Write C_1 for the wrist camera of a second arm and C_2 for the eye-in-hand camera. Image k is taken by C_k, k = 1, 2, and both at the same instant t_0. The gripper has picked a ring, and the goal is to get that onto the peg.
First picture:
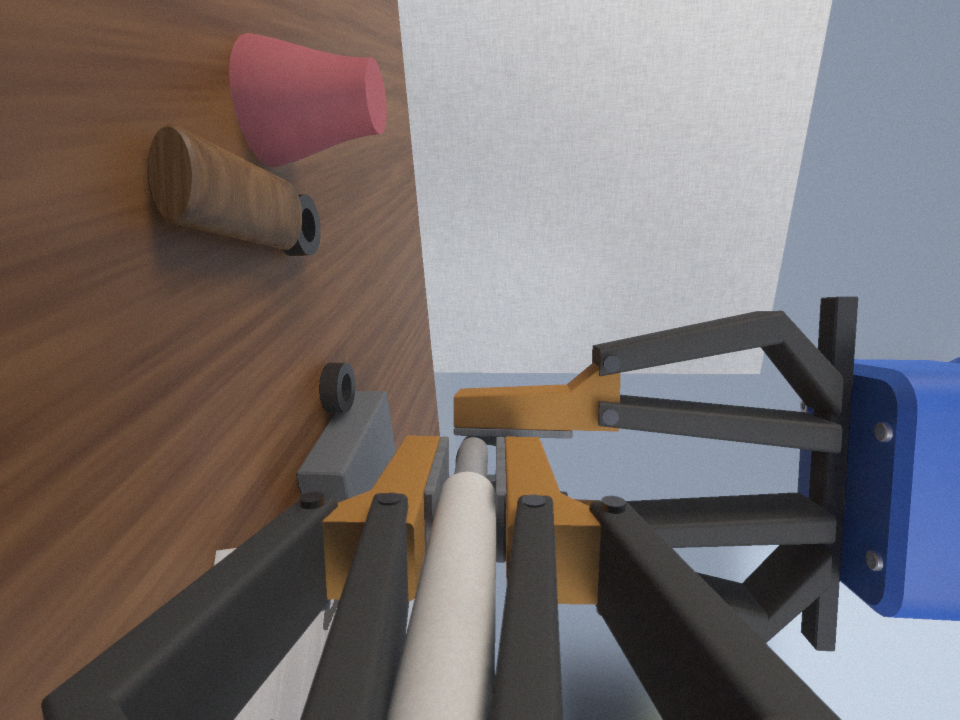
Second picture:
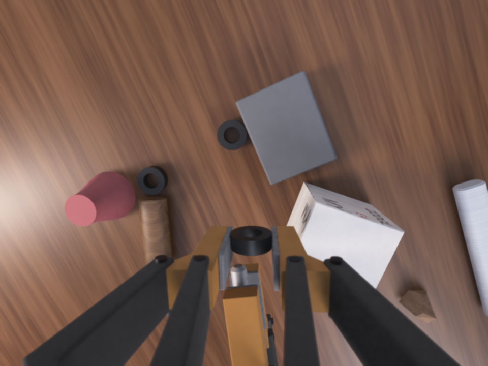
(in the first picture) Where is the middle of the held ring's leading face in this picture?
[488, 463]
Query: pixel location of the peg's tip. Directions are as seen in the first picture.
[473, 449]
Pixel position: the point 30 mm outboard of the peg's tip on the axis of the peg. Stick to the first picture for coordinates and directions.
[477, 417]
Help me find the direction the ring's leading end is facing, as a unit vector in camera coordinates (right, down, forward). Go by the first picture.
[-0.09, 0.09, -0.99]
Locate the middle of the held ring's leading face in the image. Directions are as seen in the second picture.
[251, 247]
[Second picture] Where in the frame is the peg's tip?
[237, 265]
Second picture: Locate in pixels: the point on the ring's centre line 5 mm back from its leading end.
[251, 237]
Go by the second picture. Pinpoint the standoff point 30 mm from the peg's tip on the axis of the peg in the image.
[229, 210]
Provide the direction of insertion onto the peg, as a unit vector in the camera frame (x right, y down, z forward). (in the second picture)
[0.14, 0.98, 0.12]
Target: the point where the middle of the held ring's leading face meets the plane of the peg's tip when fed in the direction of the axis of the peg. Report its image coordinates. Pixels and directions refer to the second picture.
[254, 267]
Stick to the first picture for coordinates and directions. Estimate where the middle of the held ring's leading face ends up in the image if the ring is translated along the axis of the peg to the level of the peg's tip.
[488, 478]
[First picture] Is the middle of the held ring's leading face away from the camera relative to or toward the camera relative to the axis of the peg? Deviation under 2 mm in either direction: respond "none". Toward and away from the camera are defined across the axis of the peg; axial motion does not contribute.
away
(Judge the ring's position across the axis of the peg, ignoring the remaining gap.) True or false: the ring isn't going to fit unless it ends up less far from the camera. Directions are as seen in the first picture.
True
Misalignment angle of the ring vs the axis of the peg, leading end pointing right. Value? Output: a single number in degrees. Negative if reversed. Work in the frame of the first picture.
-3.7
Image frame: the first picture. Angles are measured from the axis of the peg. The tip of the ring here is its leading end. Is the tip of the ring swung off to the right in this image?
No.
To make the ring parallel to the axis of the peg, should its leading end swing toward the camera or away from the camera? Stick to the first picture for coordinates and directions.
away
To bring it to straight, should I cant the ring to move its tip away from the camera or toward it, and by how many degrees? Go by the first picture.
Tip away from the camera, 6.5°
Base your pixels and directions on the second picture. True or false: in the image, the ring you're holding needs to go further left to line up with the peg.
True
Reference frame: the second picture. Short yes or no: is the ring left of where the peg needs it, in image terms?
No
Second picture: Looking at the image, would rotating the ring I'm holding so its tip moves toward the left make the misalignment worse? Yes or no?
Yes
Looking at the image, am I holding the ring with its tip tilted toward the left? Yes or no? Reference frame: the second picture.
Yes
